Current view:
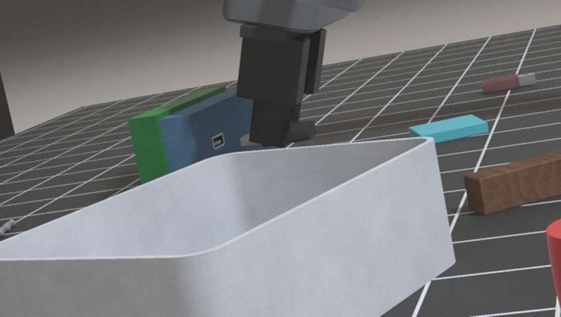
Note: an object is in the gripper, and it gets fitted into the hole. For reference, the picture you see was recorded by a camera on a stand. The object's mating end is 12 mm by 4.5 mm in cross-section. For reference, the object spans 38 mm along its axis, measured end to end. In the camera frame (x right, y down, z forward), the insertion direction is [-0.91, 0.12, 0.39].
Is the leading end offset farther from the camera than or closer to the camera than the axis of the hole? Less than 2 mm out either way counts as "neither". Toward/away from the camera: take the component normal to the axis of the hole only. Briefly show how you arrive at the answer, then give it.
Leading end at [243, 140], hole at [218, 141]
Gap along the axis ≈ 16.5 mm
Pushed straight in, it lands at [215, 144]
Its miss has a component of 3.4 px closer to the camera
Scale that way ≈ 0.81 px/mm
Offset = 3.4 / 0.81 = 4.2 mm
Answer: closer

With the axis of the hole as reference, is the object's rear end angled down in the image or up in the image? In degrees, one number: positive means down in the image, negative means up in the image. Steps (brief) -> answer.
Leading end at [243, 140]
30 mm back along its center line: [297, 132]
If it were straight, that would be at [295, 133]
The difference has a component of 1.2 px up in the image
At about 1.93 px/mm, that's 1.2 / 1.93 = 0.6 mm
Its rear end leans asin(0.6 / 30) = 1° that way, so its leading end points down in the image
Answer: -1

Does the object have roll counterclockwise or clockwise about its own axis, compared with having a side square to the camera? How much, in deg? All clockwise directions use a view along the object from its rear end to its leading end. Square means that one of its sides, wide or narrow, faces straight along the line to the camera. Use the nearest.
counterclockwise, 9 degrees

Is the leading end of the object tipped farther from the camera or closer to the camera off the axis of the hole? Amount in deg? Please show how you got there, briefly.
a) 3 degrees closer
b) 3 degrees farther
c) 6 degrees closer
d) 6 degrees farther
If it were straight, the object would be seen about 66° from end-on
It's seen about 72° from end-on
Its rear end leans 72 - 66 = 6° farther from the camera, so its leading end points closer to the camera
Answer: c

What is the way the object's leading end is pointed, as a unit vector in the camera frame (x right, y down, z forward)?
[-0.95, 0.15, 0.28]

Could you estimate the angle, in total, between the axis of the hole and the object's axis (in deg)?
6 degrees
